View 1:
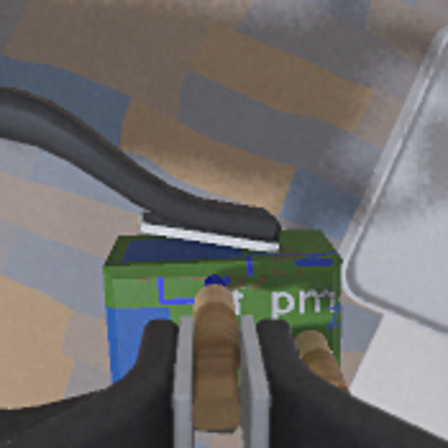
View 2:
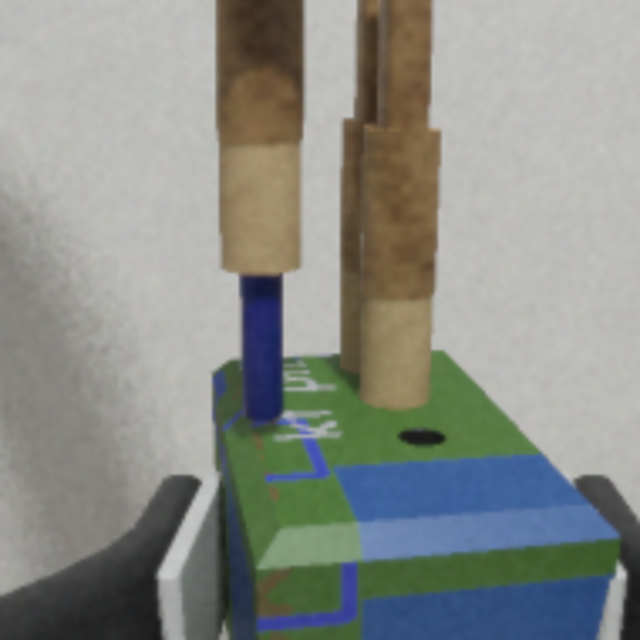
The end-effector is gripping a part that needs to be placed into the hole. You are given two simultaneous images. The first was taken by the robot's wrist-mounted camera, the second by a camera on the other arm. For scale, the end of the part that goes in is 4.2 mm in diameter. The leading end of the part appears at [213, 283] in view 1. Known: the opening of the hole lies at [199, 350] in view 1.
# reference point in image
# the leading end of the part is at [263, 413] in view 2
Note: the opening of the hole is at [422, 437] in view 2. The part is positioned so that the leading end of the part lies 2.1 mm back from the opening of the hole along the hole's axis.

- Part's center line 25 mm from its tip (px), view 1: [214, 319]
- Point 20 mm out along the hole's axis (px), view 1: [199, 386]
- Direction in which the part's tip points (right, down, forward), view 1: [-0.01, -0.30, 0.95]
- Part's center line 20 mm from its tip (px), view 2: [260, 218]
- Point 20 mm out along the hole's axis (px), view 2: [430, 242]
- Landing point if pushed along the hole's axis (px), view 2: [263, 433]
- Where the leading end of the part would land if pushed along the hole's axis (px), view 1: [213, 281]

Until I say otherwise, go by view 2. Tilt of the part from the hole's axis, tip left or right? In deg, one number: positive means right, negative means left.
0

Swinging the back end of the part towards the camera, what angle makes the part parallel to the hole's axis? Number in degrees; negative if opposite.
-1

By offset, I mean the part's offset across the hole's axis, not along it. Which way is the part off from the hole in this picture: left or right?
left

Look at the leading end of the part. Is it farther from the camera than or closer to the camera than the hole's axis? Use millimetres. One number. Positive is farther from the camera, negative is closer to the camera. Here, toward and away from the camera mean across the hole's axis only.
0.6

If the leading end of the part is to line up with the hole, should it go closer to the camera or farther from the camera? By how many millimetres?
0.6 mm closer

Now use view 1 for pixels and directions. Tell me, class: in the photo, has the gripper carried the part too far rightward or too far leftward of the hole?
It has carried it too far rightward.

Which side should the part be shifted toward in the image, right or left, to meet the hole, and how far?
Left, 3.4 mm
